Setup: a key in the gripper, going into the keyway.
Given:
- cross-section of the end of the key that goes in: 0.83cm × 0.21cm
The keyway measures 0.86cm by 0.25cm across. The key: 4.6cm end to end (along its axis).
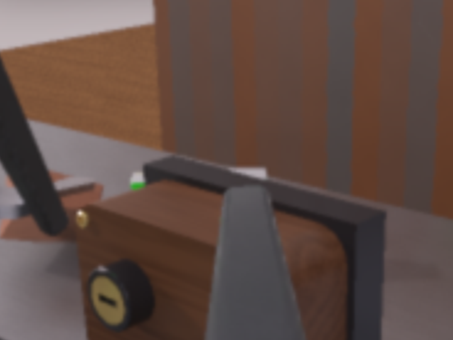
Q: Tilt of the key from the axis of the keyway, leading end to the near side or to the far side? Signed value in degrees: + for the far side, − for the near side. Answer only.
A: 19

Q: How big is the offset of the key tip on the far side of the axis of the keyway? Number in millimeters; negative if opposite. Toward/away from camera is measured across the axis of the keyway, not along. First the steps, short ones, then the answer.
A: Leading end at (88, 182), keyway at (107, 300)
Gap along the axis ≈ 3.9 mm
Pushed straight in, it lands at (100, 178)
Its miss has a component of 35.2 px to the near side
Scale that way ≈ 2.06 px/mm
Offset = 35.2 / 2.06 = 17.1 mm
So: -17.1

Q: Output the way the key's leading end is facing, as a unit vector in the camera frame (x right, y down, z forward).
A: [0.44, -0.22, 0.87]

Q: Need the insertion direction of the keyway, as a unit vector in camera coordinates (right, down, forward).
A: [0.68, -0.31, 0.66]
